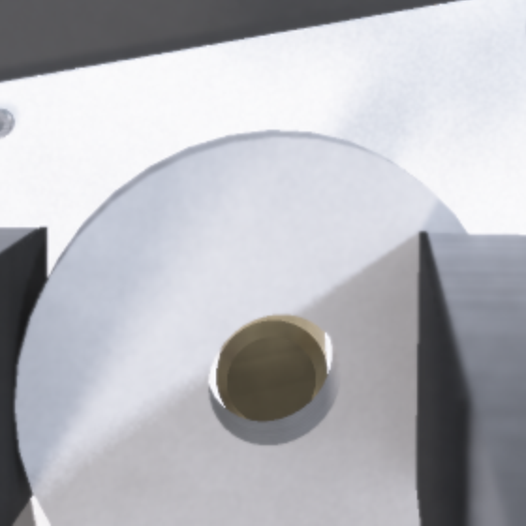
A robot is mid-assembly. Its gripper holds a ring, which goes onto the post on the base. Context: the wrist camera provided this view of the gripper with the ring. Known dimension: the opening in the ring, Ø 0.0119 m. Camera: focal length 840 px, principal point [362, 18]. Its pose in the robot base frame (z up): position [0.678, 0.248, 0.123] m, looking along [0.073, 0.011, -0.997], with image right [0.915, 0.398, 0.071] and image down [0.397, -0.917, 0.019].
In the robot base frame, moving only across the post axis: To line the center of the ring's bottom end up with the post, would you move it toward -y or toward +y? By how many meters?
-y, 0.0039 m
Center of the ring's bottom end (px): [270, 359]
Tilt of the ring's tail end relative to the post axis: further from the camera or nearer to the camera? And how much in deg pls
0°
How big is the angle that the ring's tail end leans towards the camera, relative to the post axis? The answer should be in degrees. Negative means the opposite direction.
0
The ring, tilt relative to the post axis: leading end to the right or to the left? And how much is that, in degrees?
Left, 9°
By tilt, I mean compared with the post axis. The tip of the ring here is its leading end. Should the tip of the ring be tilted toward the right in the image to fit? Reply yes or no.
yes
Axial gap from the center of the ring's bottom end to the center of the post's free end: 0.0047 m
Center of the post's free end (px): [271, 381]
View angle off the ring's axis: 25°
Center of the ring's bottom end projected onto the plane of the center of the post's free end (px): [271, 339]
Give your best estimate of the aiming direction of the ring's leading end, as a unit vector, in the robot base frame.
[-0.15, -0.05, -0.99]
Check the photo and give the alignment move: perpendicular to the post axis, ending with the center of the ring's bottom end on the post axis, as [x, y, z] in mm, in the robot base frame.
[1.6, -3.9, 0.0]
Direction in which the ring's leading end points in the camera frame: [-0.23, -0.03, 0.97]
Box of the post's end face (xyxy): [227, 337, 315, 424]
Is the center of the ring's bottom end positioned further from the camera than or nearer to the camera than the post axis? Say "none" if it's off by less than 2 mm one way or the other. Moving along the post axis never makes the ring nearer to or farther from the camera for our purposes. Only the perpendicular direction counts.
Nearer
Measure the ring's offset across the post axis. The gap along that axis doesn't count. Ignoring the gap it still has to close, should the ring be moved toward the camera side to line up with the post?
No
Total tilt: 9°
